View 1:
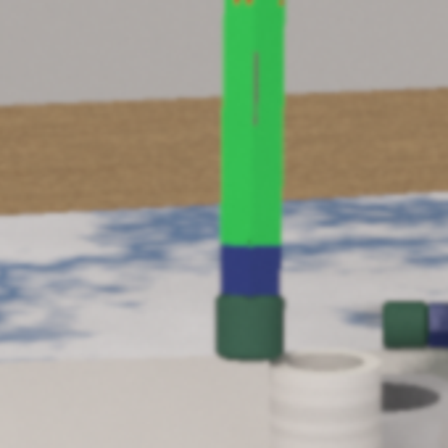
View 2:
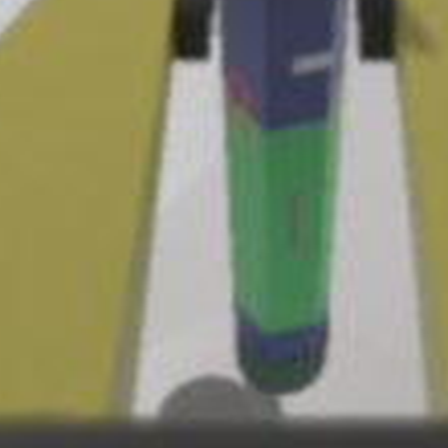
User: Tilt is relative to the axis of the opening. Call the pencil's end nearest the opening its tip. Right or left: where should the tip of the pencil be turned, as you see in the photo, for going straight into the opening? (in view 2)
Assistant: right

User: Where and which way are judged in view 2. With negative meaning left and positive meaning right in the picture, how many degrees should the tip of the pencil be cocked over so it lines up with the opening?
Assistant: 3°

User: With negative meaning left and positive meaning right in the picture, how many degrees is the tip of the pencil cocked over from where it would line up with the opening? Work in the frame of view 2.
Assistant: -3°

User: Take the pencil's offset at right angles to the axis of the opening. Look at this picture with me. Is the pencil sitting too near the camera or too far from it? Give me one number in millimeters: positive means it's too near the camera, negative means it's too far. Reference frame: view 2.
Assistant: -6.2 mm

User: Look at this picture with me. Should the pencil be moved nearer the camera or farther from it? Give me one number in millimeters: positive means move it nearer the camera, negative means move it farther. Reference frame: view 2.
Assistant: +6.2 mm

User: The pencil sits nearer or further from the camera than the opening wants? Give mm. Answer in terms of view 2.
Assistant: Further, 6.2 mm.

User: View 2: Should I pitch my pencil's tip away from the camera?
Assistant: No.

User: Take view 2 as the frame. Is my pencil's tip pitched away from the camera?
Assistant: Yes.

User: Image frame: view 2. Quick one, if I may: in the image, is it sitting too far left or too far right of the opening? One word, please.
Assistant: right

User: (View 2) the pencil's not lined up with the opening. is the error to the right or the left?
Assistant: to the right
